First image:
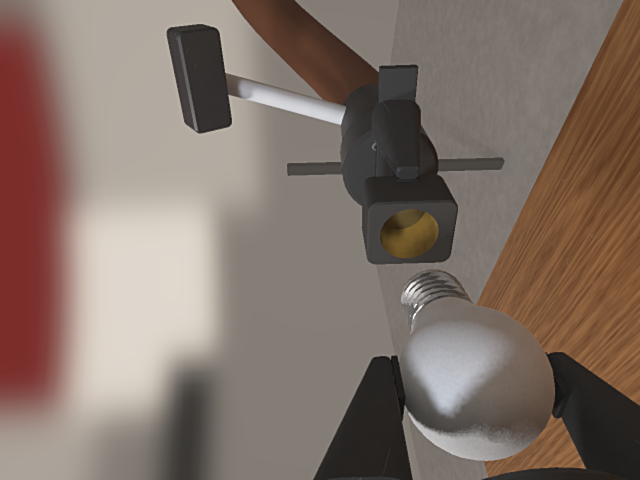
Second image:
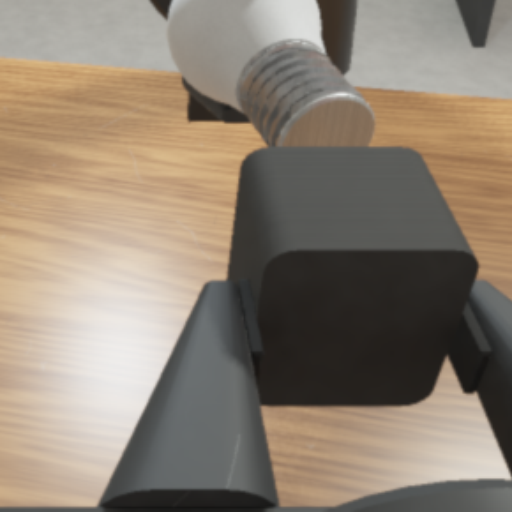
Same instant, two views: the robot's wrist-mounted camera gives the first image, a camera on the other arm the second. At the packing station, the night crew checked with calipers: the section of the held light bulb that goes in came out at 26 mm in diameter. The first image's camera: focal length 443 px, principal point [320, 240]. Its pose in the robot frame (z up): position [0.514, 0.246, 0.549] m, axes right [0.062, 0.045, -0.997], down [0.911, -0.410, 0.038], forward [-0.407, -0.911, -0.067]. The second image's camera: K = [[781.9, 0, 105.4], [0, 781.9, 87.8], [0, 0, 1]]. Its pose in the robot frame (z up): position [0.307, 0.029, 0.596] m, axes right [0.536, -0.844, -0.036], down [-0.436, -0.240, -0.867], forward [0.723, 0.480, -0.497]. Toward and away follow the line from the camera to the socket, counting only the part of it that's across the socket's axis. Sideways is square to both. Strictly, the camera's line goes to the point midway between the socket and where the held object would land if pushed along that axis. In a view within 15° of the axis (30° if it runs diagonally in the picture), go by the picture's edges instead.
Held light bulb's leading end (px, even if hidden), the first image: [431, 296]
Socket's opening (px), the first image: [409, 234]
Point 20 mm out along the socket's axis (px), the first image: [417, 260]
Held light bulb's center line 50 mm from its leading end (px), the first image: [468, 370]
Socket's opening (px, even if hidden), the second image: [318, 221]
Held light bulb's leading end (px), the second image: [328, 140]
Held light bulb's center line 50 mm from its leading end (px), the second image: [247, 36]
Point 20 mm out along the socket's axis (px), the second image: [297, 157]
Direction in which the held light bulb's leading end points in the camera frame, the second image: [0.23, 0.55, -0.80]
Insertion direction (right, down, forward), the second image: [0.00, 0.56, -0.83]
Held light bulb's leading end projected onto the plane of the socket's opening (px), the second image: [365, 236]
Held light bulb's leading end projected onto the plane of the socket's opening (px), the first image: [416, 252]
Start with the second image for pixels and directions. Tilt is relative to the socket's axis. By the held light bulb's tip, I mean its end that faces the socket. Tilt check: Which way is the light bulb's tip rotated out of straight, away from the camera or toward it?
The tip is rotated 6° away from the camera.
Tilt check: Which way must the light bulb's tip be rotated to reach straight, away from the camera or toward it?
The tip must be rotated 6° toward the camera.
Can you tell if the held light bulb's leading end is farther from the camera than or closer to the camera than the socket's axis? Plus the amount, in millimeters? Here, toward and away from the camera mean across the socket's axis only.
Farther, 8 mm
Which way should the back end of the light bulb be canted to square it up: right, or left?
It should be canted right.
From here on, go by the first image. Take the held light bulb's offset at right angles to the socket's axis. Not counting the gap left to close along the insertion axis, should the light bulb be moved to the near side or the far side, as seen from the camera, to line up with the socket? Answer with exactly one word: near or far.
near
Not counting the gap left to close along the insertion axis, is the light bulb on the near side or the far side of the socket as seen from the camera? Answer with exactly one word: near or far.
far
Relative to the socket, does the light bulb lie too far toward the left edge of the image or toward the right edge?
It lies too far toward the right edge.
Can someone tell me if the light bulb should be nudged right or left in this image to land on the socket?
It should be nudged left.
